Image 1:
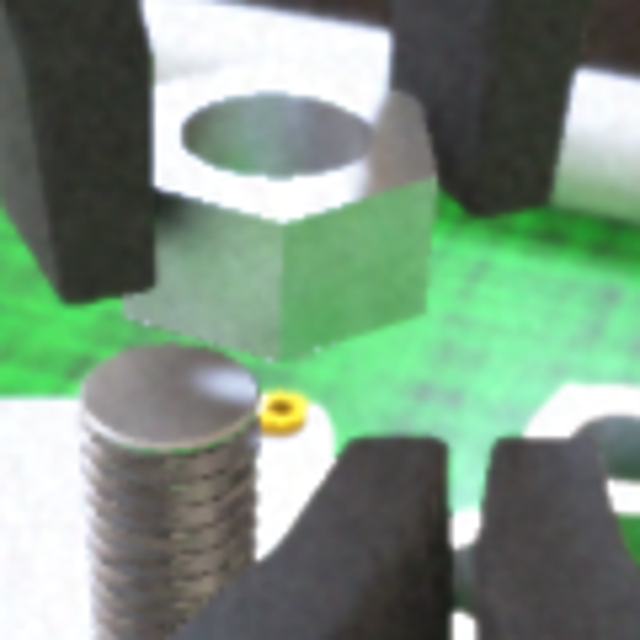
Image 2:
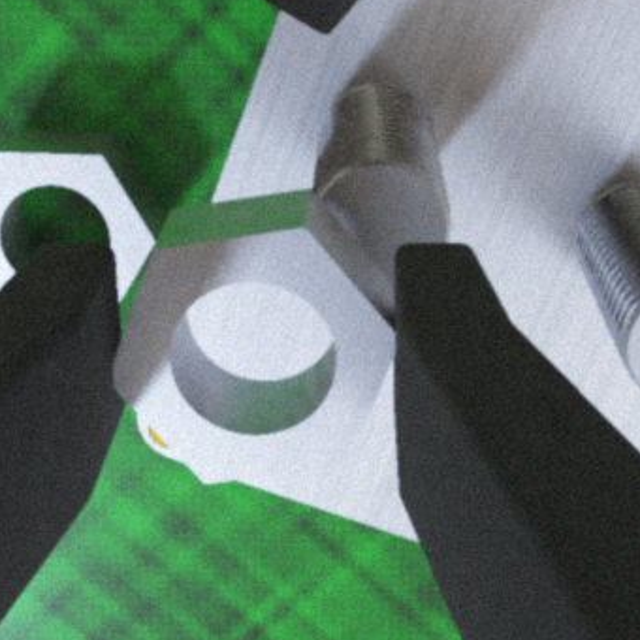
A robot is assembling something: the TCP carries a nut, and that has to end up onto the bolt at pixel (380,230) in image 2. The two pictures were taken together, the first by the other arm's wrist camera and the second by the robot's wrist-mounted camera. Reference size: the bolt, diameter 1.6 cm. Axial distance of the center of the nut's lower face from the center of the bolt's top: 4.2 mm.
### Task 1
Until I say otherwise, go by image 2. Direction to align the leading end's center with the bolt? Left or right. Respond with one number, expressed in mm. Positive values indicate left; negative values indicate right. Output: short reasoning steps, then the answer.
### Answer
Leading end at (263, 310), bolt at (380, 230)
Gap along the axis ≈ 4.2 mm
Pushed straight on, it lands at (265, 297)
Its miss has a component of 108.4 px left
Scale that way ≈ 9.13 px/mm
Offset = 108.4 / 9.13 = 11.9 mm
So: -11.9
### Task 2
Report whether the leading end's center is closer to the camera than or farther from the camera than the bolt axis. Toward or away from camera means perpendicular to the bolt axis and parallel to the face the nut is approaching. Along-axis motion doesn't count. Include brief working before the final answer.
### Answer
Image 2: leading end at (263, 310), bolt at (380, 230)
Image 1: leading end at (271, 272), bolt at (168, 390)
Let g be the gap along the axis, d the offset away from image 2's camera, and s the offset to the right in image 2
s ≈ -11.9 mm
In image 2 it looks 8.2 mm out along the axis: 0.31 g + 0.94 d + 0.12 s = 8.2
In image 1 it looks 10.1 mm out along the axis: 0.82 g + 0.55 d - 0.15 s = 10.1
Solving: g = 4.2 mm, d = 8.9 mm
So: Farther
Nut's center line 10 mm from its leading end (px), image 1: (274, 171)
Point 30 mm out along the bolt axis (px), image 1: (166, 62)
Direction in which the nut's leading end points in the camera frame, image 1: [-0.12, 0.77, 0.63]
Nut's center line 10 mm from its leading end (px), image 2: (255, 346)
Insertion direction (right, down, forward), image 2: [0.00, -0.38, 0.93]
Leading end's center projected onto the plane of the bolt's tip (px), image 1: (270, 312)
